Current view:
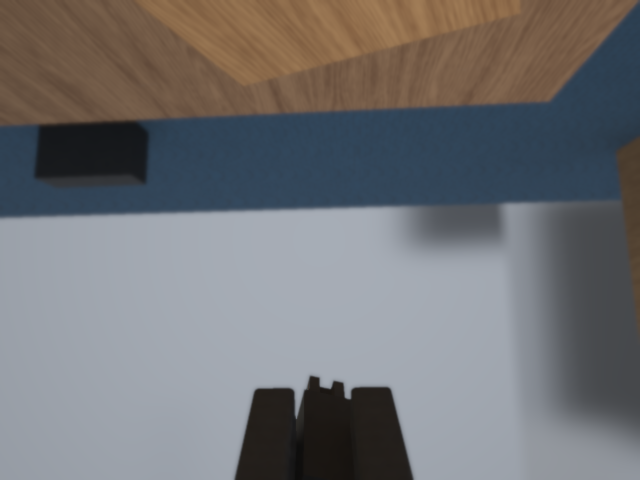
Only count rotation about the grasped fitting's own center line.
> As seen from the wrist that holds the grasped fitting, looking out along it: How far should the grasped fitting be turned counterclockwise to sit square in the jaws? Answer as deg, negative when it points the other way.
+14
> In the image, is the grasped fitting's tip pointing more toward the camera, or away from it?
away
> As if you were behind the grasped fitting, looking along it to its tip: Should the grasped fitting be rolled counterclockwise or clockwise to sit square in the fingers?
counterclockwise
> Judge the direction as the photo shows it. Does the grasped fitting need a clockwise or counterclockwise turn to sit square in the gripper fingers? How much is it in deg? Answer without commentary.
14° counterclockwise
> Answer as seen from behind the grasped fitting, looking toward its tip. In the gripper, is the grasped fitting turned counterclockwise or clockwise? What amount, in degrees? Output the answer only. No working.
14° clockwise
